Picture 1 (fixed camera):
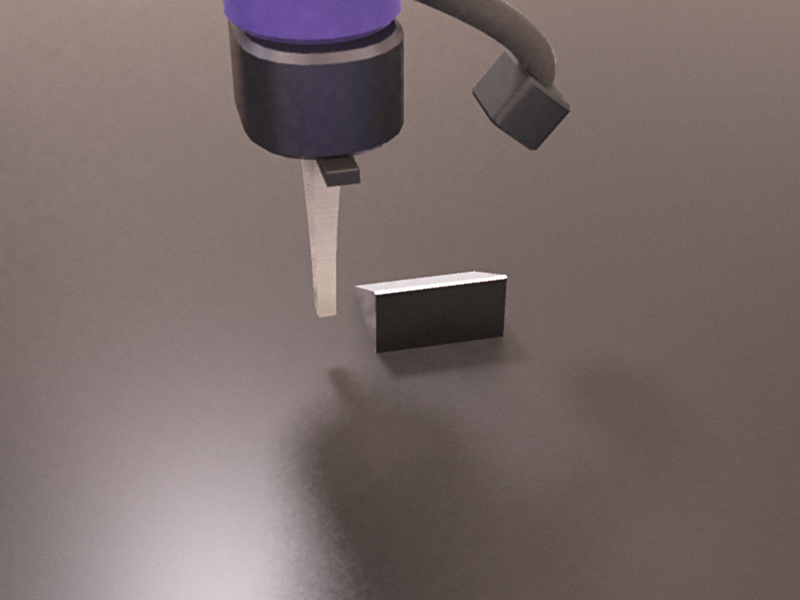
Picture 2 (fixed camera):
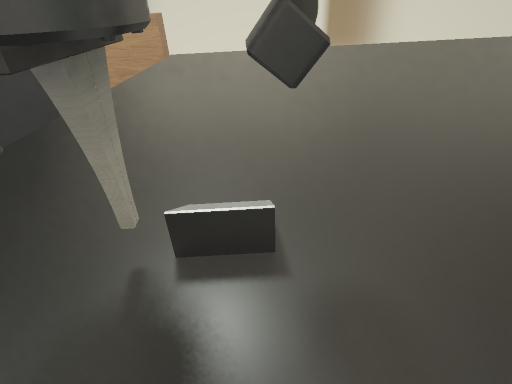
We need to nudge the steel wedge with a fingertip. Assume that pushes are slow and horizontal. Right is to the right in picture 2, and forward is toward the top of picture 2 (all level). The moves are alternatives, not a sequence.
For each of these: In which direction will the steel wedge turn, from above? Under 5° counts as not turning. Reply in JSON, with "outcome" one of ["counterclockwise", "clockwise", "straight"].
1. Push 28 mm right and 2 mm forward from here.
{"outcome": "counterclockwise"}
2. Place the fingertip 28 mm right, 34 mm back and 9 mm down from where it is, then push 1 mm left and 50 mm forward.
{"outcome": "clockwise"}
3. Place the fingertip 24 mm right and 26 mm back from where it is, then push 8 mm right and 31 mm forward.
{"outcome": "clockwise"}
